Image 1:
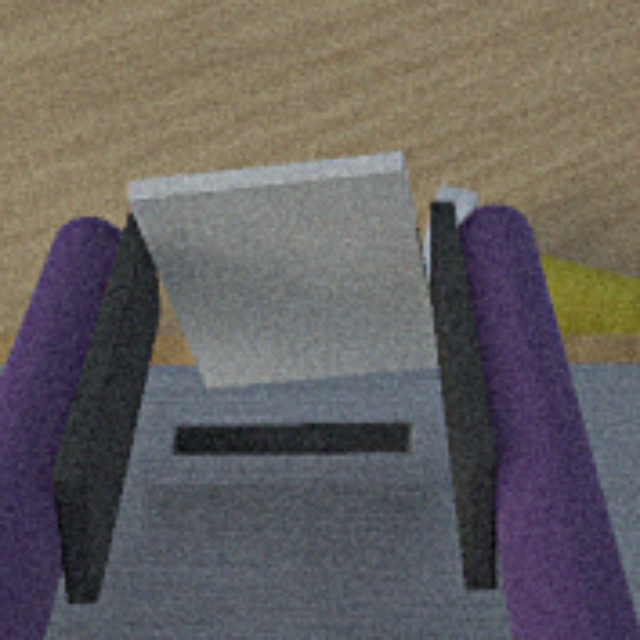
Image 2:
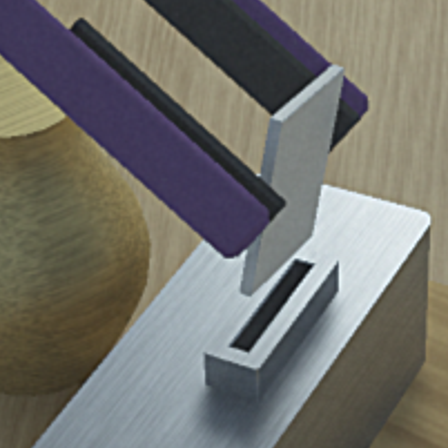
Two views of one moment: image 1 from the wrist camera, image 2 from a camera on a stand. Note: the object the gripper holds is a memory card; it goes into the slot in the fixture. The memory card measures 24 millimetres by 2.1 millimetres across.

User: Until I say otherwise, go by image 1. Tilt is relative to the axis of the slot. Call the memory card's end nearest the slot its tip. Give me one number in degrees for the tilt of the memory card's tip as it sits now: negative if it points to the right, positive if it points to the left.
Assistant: -11°
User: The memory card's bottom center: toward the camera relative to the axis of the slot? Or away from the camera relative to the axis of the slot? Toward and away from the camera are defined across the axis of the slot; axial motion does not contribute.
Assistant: away
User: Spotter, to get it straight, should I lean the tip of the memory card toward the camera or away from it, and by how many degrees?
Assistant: Away from the camera, 5°
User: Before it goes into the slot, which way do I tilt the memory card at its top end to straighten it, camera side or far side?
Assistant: Camera side
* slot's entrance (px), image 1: (293,437)
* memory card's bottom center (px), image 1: (324,369)
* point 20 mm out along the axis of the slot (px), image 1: (295,352)
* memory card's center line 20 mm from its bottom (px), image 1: (289,255)
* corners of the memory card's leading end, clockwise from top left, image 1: (208,371), (442,348), (443,366), (207,389)
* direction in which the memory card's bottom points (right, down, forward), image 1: [0.14, 0.64, 0.76]
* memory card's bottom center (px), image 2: (276,264)
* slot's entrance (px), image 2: (272,304)
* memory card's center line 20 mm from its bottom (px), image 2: (296,158)
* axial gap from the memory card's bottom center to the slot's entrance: 11.5 mm
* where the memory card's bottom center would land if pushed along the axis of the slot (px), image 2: (277,318)
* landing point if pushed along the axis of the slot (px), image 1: (321,416)
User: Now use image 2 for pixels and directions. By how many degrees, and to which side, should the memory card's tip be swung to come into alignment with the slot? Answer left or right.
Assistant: 10 degrees, right
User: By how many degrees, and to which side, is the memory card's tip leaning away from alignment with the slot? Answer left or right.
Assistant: 10 degrees, left
